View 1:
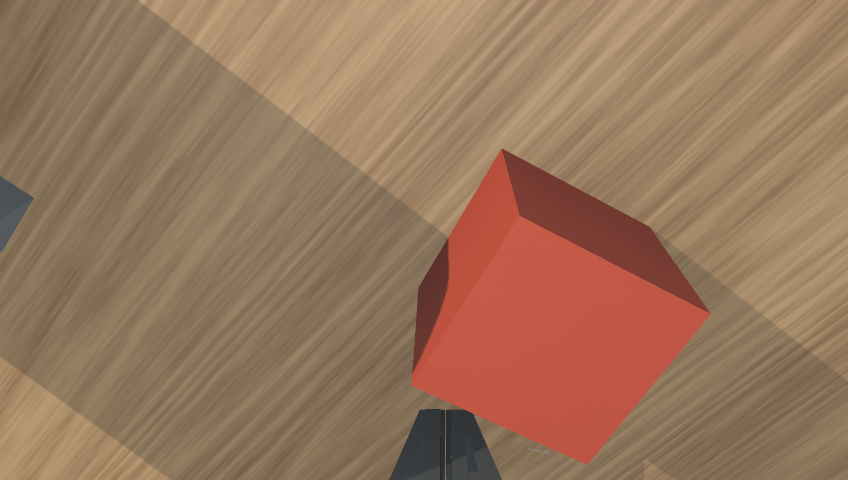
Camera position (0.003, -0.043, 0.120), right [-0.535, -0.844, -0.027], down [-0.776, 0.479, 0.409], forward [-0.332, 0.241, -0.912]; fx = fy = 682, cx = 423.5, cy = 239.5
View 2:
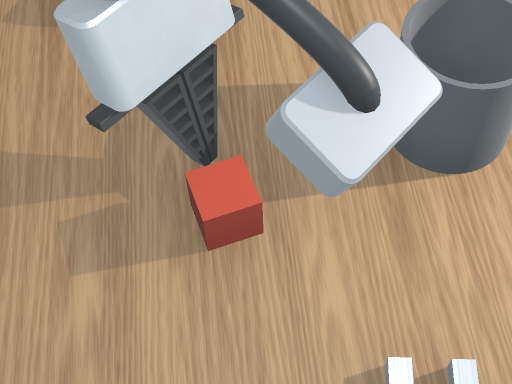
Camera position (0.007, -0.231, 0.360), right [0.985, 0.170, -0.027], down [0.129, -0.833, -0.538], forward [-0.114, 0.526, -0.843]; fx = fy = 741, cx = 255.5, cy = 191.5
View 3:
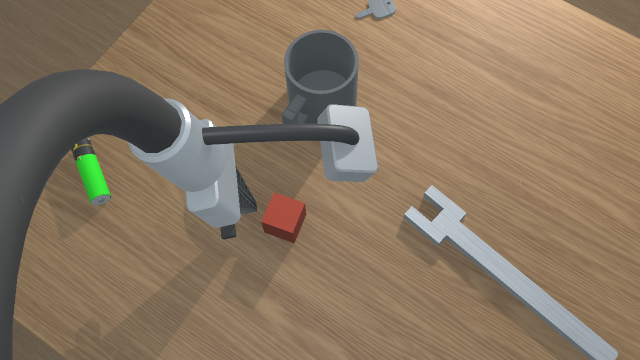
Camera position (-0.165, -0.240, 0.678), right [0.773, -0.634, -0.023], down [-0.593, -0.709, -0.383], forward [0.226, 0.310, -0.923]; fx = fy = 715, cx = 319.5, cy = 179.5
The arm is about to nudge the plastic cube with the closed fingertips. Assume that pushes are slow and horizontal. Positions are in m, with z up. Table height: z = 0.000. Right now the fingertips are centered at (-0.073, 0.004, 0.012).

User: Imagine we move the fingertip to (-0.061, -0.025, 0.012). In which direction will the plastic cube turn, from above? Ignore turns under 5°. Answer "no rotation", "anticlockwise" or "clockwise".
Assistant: anticlockwise

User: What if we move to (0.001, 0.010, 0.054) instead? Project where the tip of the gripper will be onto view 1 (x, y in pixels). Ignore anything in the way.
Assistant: (44, 235)

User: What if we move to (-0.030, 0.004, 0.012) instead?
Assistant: (318, 262)
